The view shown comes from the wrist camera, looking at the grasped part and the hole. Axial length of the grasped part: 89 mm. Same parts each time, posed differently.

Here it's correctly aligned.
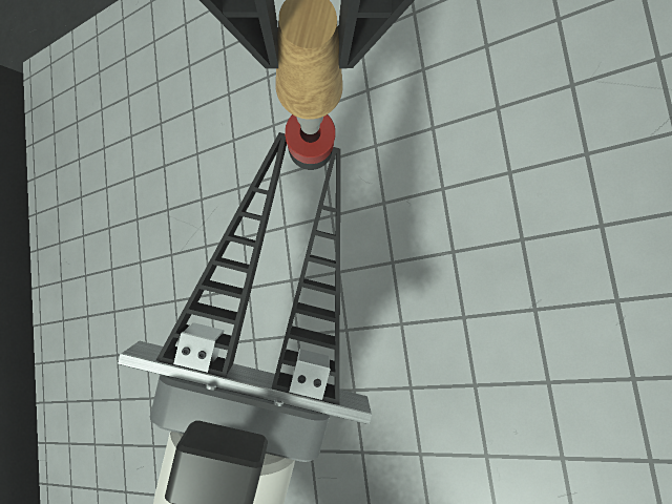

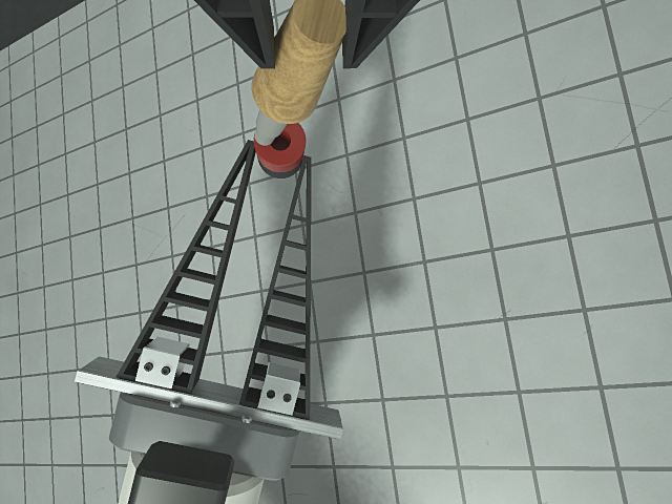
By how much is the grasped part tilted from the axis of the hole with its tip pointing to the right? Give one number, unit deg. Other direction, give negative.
-11.6

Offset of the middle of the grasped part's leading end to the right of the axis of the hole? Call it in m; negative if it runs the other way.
-0.0066

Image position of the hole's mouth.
[280, 139]

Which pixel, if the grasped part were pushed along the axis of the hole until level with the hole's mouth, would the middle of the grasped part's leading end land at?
[265, 142]

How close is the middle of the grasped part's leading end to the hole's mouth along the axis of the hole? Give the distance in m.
0.0098 m

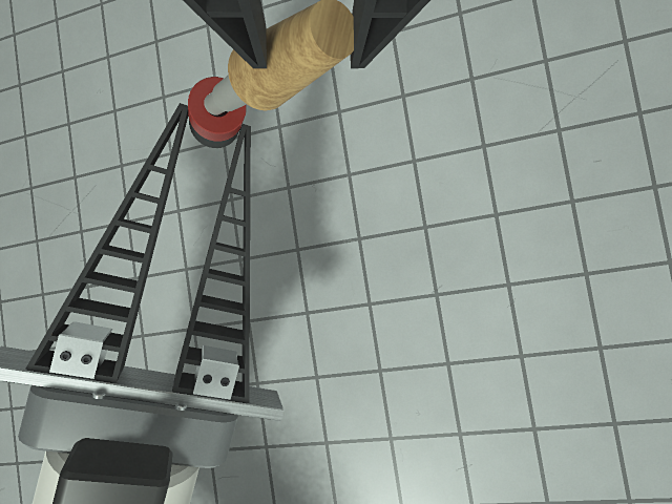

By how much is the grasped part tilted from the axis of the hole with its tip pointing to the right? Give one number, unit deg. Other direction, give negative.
-16.8

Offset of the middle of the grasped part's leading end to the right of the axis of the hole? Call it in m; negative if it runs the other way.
-0.0014

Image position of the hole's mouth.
[217, 105]

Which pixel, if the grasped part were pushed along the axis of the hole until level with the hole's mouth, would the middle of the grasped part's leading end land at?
[214, 105]

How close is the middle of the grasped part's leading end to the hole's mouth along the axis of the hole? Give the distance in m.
0.0013 m

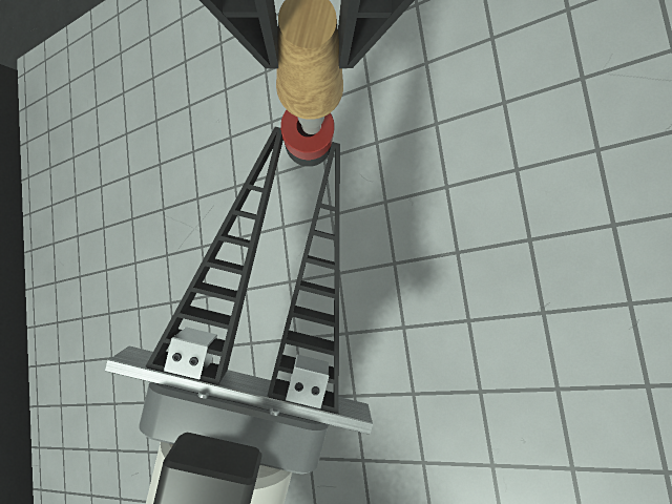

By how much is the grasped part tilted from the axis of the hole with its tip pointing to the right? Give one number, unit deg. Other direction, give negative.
0.3

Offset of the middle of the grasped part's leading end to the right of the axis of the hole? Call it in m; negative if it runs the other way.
0.0017

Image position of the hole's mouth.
[307, 125]

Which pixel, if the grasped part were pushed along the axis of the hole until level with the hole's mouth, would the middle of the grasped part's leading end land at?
[311, 125]

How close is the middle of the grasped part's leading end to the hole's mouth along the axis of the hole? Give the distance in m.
0.0002 m

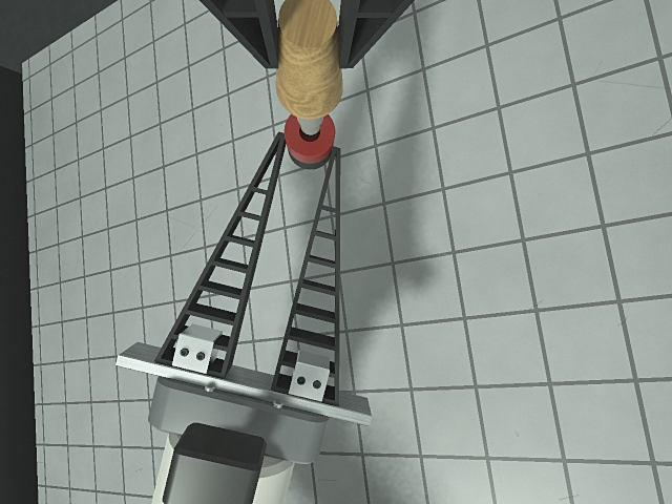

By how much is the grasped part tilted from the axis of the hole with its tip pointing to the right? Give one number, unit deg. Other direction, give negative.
0.1

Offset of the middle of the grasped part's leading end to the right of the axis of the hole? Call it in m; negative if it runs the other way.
0.0004

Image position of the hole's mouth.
[309, 131]

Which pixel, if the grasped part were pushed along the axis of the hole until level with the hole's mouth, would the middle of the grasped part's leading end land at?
[310, 131]

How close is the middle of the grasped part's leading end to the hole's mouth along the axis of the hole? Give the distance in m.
0.0101 m

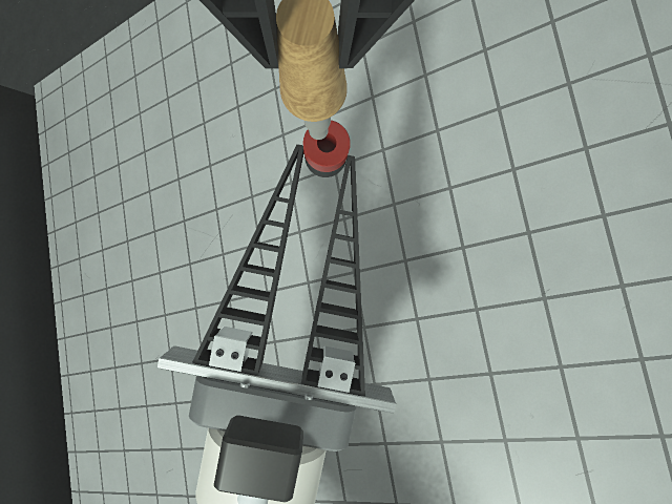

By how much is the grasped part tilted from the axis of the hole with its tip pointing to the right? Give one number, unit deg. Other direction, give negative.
2.3

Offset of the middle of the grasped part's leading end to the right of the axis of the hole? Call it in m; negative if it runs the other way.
-0.0041

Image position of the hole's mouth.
[326, 142]

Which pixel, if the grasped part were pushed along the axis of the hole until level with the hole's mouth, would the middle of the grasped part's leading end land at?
[318, 145]

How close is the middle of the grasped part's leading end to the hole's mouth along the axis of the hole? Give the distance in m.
Can't tell exactly from nearly end-on: about 0.0080 to 0.0320 m. A look from the side would settle it.

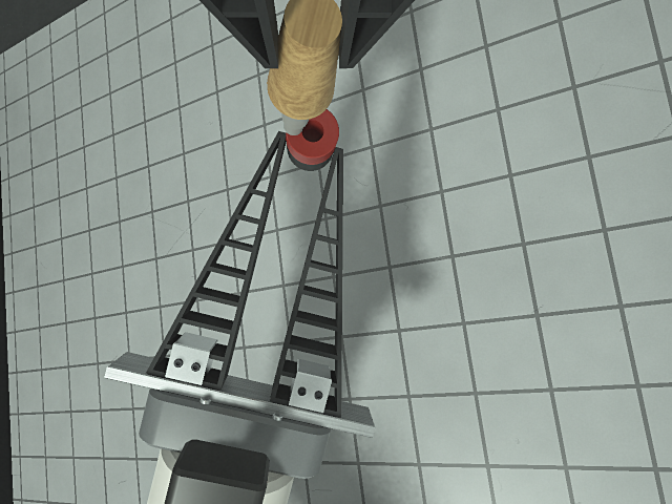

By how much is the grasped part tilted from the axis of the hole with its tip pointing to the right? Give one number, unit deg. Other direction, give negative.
-3.0

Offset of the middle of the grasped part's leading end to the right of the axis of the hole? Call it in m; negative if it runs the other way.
-0.0084

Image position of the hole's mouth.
[312, 131]

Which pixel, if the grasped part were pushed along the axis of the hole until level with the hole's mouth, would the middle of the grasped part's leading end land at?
[293, 126]

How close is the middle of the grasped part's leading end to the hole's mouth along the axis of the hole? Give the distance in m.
0.0008 m

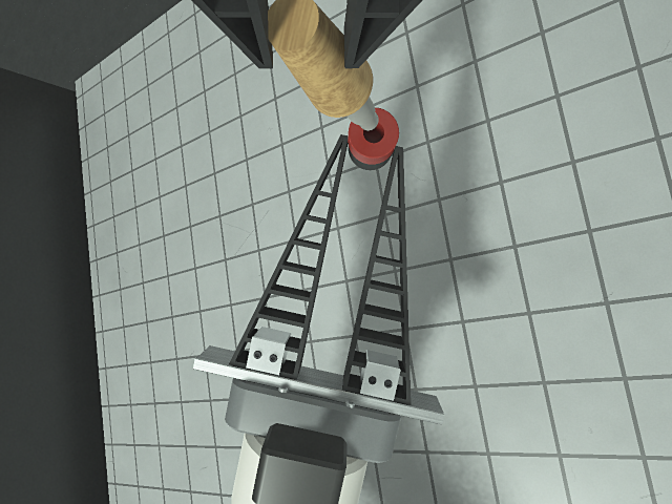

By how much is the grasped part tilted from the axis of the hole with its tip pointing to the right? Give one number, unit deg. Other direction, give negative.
14.4

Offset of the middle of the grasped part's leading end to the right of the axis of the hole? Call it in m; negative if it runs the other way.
-0.0030

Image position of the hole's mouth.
[373, 132]

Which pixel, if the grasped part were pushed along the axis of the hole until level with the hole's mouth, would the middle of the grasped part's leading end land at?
[367, 129]

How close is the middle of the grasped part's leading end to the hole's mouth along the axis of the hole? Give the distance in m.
0.0138 m
